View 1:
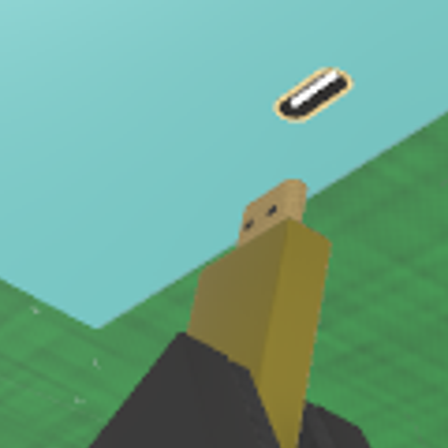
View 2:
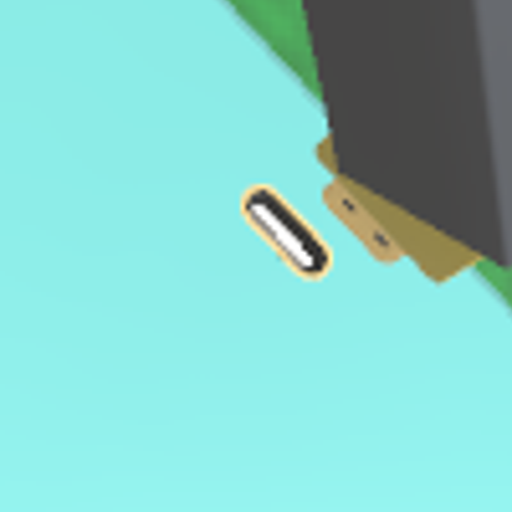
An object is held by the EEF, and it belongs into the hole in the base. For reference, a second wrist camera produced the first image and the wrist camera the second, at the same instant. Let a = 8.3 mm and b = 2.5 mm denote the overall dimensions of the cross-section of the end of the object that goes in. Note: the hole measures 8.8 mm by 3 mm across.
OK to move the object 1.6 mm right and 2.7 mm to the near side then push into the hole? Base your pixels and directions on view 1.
Yes. It's already straight, so go ahead.
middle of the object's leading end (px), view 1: [275, 197]
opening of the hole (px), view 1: [312, 95]
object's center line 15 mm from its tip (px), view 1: [250, 324]
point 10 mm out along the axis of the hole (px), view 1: [297, 173]
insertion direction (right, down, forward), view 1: [0.29, -0.81, 0.51]
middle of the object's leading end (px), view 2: [360, 223]
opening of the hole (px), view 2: [286, 232]
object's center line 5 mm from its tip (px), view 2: [383, 207]
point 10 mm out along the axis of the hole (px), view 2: [328, 200]
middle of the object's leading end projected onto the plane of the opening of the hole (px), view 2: [312, 258]
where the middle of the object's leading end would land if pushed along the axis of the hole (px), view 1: [293, 109]
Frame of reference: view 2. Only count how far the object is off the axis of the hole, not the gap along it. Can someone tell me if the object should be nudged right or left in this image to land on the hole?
It should be nudged left.
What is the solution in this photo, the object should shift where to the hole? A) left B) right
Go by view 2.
A
